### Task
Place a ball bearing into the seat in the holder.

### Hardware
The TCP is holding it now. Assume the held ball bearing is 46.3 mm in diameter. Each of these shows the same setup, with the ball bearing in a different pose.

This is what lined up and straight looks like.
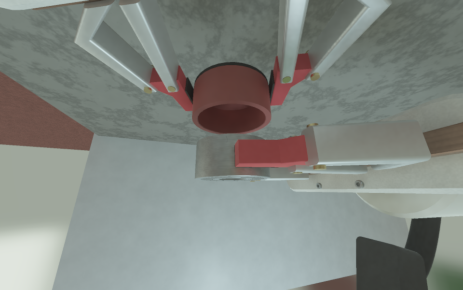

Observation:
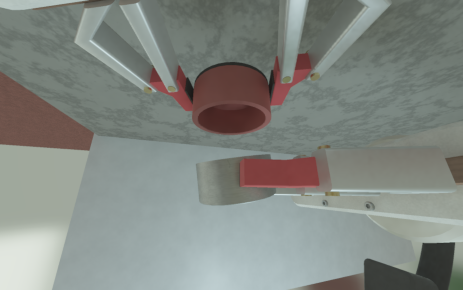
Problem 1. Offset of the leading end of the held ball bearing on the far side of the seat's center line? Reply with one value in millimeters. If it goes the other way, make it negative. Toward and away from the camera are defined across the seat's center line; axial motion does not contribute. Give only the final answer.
-2.7
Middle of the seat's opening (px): (231, 121)
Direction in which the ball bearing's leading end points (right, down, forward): [-0.13, -0.98, 0.14]

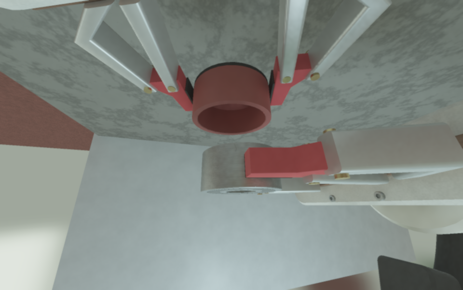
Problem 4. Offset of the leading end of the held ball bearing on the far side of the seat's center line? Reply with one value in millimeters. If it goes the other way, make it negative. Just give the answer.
-2.9
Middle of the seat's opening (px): (231, 121)
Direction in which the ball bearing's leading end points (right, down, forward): [-0.02, -0.93, 0.36]

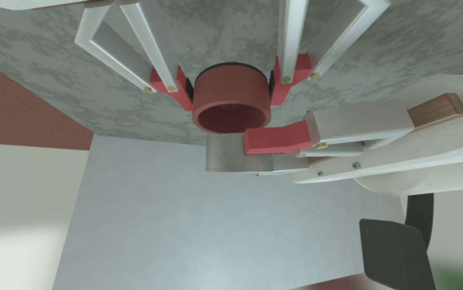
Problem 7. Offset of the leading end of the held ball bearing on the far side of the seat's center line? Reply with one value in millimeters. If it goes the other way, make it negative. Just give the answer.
5.3
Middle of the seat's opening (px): (231, 121)
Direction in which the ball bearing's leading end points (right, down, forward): [0.00, -0.99, 0.13]

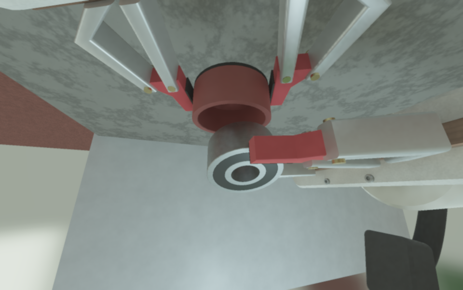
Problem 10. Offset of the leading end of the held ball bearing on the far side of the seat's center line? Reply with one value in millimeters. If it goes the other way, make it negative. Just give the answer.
6.1
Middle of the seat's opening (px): (231, 121)
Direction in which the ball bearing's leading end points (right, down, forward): [-0.08, -0.71, 0.70]

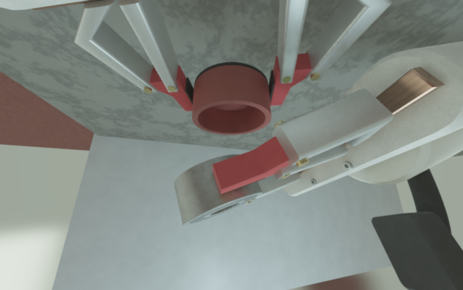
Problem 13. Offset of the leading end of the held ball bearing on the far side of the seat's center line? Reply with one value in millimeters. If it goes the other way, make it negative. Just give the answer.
-1.8
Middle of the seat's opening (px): (231, 121)
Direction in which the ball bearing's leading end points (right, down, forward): [-0.36, -0.84, 0.42]

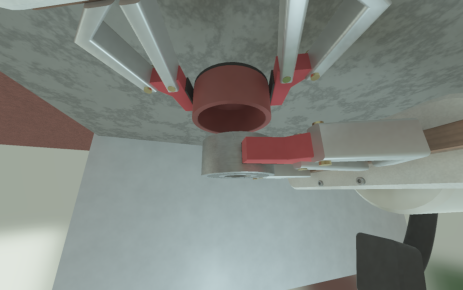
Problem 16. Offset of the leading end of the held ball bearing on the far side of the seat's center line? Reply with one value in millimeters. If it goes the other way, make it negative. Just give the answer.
2.0
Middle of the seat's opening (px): (231, 121)
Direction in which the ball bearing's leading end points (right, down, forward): [-0.01, -0.96, 0.28]

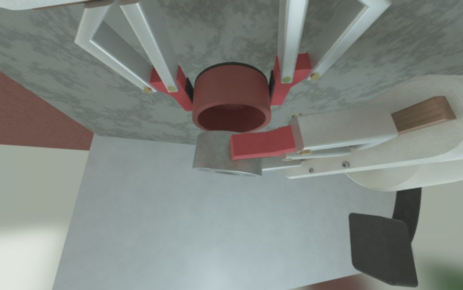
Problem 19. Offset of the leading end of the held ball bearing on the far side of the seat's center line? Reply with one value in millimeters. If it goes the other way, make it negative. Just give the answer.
5.2
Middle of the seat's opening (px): (231, 121)
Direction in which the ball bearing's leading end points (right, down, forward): [0.11, -0.96, 0.24]
